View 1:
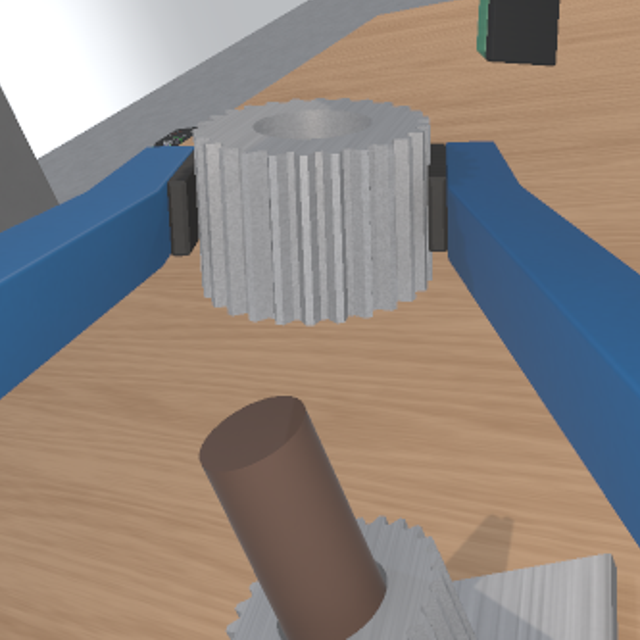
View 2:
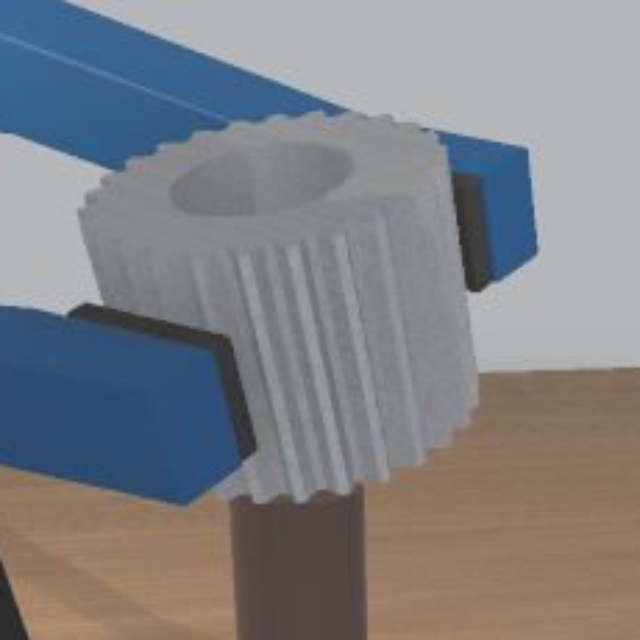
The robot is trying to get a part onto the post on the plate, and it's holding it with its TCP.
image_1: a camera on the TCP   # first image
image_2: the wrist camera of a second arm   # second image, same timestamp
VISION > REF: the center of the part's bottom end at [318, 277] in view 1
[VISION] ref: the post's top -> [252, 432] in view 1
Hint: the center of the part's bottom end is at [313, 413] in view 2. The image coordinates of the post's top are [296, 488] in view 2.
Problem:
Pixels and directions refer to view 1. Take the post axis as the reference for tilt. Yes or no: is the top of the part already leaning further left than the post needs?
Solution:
no
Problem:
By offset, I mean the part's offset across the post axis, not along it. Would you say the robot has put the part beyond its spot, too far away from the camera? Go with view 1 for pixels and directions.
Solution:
Yes
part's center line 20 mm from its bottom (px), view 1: [313, 125]
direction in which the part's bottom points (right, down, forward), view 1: [0.01, 0.98, 0.19]
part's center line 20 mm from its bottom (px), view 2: [262, 181]
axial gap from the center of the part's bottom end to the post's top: 10.4 mm
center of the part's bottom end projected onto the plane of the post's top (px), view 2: [317, 531]
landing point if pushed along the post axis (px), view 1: [348, 344]
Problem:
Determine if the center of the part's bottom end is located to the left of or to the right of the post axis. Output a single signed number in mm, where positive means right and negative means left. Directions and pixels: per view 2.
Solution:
1.9
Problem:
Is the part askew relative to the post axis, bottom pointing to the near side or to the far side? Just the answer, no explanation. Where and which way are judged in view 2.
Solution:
far side
